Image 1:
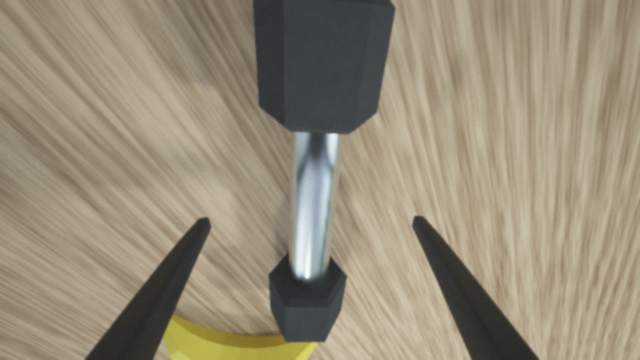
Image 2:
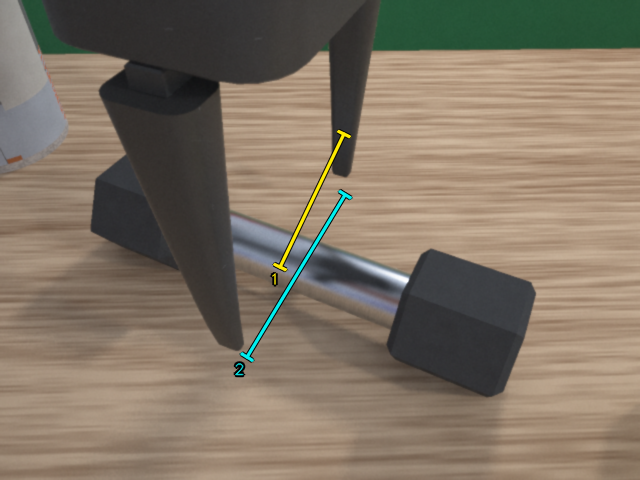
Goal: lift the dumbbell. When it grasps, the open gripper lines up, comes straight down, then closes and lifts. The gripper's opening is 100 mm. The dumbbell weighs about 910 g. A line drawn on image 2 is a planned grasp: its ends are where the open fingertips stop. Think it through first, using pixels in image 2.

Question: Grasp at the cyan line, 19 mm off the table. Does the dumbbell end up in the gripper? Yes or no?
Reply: Open fingertips: (247, 357) and (345, 194)
Way in: clear.
The fingers overlap it by 14 mm from their tips.
Width at the pads: 24 mm
Once gripped, the pads press on it head-on.
Weight: about 910 g
Center of mass: (294, 261), 3 mm horizontally from the middle of where it's gripped
The pads can hold that.
Answer: Yes
